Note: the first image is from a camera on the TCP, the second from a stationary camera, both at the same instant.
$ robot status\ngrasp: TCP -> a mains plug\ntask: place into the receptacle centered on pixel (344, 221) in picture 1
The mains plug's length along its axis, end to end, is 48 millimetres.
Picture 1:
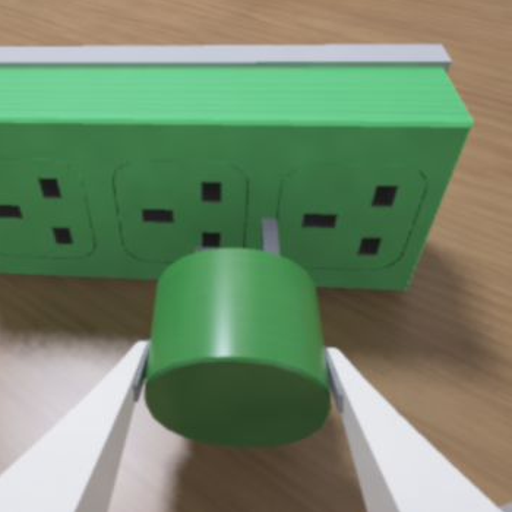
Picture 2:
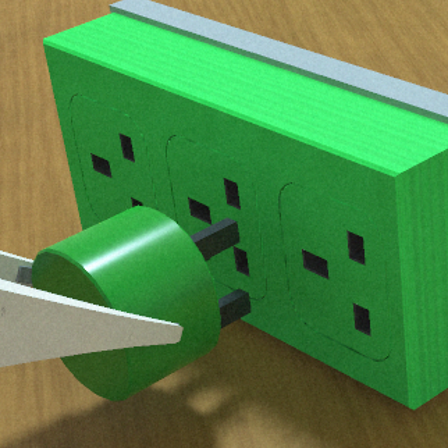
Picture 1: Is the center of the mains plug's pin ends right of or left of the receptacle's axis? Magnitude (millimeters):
left, 33 mm
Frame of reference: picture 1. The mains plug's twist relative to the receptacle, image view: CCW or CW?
CCW
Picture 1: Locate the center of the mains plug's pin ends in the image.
(234, 250)
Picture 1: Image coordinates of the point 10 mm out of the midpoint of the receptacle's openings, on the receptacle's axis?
(349, 246)
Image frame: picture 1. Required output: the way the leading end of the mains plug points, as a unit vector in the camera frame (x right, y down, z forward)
[0.10, -0.66, 0.74]
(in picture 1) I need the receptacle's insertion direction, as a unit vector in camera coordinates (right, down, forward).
[0.10, -0.66, 0.74]
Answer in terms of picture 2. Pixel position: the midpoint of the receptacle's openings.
(334, 273)
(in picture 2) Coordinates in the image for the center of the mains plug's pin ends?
(219, 255)
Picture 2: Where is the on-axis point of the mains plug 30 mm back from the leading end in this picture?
(133, 299)
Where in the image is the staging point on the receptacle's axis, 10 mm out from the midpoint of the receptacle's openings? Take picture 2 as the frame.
(307, 288)
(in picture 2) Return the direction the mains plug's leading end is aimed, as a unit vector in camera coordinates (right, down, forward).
[0.73, -0.44, 0.53]
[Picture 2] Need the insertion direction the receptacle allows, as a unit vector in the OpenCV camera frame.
[0.73, -0.44, 0.53]
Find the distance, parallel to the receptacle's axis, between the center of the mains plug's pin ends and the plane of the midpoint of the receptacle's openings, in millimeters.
13 mm
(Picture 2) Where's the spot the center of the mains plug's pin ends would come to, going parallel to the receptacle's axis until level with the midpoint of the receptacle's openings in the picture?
(253, 237)
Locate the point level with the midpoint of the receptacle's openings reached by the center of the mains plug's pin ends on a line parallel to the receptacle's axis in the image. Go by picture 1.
(234, 219)
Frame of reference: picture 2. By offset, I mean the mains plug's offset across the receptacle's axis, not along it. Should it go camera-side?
Yes.
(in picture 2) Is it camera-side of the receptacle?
No.
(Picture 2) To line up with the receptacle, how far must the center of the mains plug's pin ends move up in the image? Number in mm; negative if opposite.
-19
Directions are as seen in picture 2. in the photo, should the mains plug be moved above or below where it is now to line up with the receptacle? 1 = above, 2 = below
2
